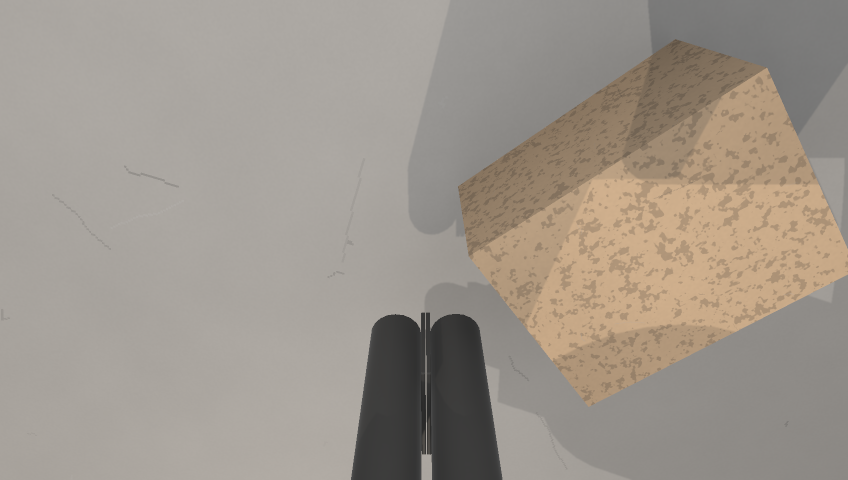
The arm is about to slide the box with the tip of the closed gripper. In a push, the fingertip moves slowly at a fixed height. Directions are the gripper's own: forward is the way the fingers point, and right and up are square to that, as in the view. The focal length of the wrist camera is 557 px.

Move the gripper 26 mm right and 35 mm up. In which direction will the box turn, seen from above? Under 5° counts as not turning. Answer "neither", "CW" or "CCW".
CW

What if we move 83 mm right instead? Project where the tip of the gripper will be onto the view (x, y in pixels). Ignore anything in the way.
(755, 348)
